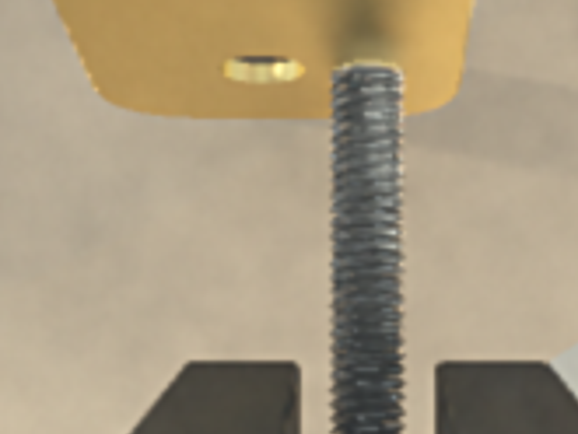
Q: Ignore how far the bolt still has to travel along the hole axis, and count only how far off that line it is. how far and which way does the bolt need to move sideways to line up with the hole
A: 8.3 mm left
